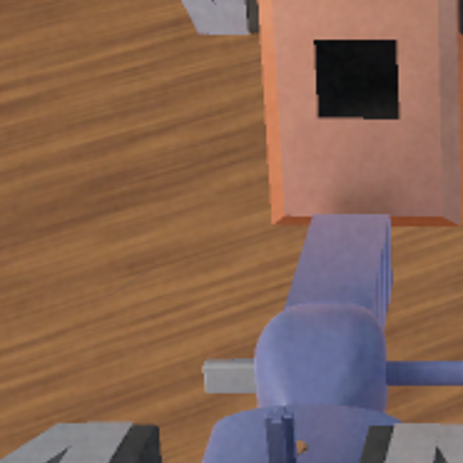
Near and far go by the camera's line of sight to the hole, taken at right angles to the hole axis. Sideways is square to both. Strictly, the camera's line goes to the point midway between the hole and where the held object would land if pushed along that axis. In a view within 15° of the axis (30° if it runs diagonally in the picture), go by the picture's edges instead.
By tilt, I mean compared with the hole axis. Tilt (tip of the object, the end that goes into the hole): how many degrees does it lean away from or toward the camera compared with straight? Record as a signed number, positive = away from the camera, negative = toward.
-5.0°
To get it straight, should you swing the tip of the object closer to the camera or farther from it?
farther
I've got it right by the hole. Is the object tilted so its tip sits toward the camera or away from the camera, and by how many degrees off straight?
Tip toward the camera, 5.0°
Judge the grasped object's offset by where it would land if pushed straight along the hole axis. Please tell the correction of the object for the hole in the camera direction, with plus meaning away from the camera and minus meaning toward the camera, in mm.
-10.9 mm
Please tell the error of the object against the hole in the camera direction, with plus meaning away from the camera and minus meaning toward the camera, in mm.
+10.9 mm
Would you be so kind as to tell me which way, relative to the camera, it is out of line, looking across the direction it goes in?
Away from the camera
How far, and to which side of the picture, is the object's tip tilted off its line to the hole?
3.8° to the left
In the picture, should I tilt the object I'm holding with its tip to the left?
No
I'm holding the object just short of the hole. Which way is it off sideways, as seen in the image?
Right.
